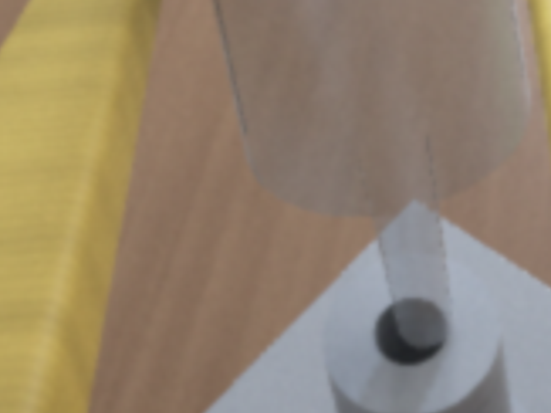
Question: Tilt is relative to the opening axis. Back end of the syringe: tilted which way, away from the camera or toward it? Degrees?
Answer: Away from the camera, 10°
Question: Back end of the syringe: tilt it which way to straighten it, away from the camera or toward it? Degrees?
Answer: Toward the camera, 10°
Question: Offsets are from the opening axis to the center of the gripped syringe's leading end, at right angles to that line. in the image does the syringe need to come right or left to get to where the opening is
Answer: left
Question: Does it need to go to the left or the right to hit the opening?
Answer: left
